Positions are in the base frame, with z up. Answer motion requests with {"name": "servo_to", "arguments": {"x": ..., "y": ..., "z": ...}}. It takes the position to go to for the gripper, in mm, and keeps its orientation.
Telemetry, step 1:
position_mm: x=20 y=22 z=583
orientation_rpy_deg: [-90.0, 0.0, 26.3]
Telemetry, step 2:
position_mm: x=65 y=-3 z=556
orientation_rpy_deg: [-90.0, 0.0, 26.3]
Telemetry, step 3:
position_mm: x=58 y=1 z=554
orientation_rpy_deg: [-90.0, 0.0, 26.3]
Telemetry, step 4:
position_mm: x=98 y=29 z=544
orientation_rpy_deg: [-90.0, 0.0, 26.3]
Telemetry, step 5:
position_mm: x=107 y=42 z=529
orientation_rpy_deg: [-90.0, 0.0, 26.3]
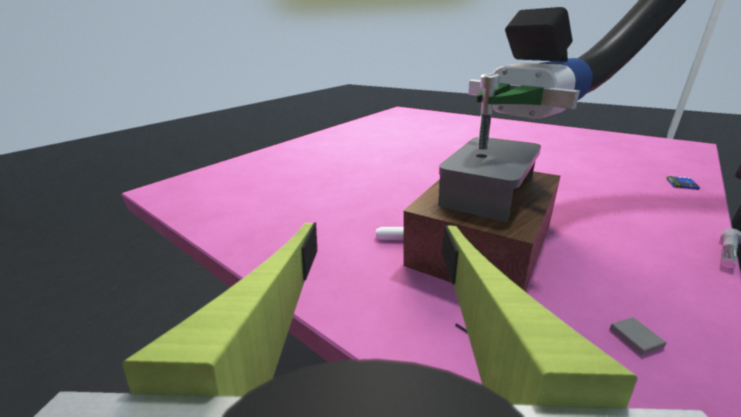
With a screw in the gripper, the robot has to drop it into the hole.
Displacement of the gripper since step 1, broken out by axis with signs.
x=87 y=20 z=-54
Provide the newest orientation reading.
[-90.0, 0.0, 26.3]
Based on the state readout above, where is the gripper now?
x=107 y=42 z=529
